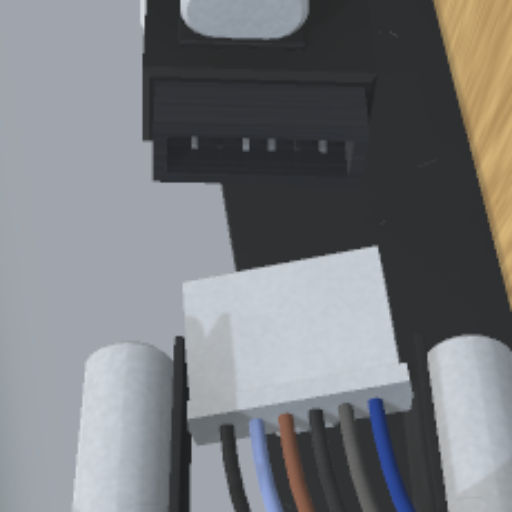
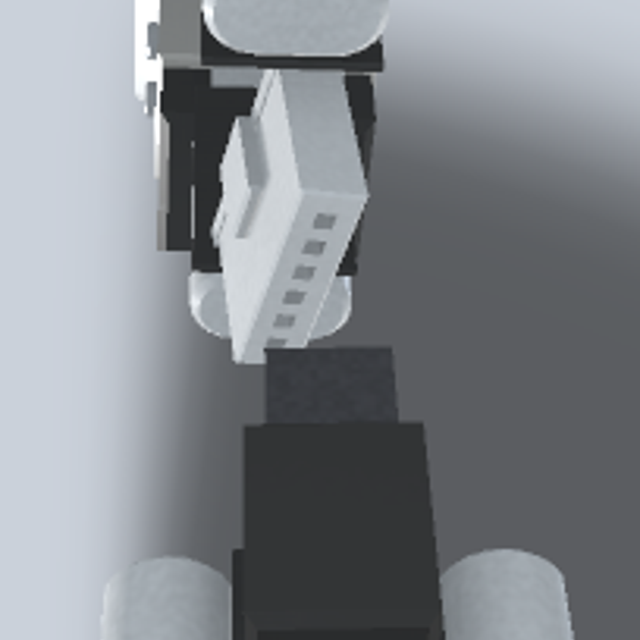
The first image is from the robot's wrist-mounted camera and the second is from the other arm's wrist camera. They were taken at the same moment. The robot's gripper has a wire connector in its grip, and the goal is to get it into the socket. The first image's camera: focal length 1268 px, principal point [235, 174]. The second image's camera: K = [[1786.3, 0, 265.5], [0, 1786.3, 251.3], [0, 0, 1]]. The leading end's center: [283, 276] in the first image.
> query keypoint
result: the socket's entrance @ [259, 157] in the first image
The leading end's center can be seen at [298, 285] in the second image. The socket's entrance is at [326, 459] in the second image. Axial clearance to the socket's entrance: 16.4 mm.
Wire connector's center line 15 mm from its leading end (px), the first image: [298, 401]
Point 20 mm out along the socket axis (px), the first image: [264, 292]
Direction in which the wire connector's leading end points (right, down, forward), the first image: [-0.08, -0.78, 0.62]
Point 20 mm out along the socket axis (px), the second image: [317, 273]
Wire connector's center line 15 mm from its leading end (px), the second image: [276, 156]
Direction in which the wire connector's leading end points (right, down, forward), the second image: [0.12, 0.73, -0.67]
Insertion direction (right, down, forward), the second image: [0.01, 0.69, -0.72]
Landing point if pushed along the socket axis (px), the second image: [304, 440]
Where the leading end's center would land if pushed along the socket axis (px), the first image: [277, 167]
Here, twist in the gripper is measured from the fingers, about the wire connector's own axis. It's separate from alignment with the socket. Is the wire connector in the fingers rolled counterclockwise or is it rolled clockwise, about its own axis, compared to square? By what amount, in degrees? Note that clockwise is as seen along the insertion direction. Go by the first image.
Counterclockwise, 11°
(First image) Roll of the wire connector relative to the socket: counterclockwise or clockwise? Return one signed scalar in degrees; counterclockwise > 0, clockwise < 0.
+15
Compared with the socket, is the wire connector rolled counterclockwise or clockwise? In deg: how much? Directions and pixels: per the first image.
Counterclockwise, 15°
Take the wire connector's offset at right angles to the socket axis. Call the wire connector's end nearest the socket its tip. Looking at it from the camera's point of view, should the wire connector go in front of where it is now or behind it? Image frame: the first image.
front
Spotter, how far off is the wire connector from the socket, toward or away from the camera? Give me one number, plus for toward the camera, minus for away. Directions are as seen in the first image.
-1.9 mm
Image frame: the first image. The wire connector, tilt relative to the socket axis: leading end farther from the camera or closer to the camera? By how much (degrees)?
Closer, 6°
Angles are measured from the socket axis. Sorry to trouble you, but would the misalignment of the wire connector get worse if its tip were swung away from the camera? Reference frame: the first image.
No
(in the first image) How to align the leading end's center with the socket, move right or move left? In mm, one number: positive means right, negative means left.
-2.1
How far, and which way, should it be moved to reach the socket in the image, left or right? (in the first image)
2.1 mm left
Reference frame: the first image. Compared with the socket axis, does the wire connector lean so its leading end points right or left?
Left
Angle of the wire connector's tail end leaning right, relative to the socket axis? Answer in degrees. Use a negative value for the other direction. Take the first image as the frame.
+3
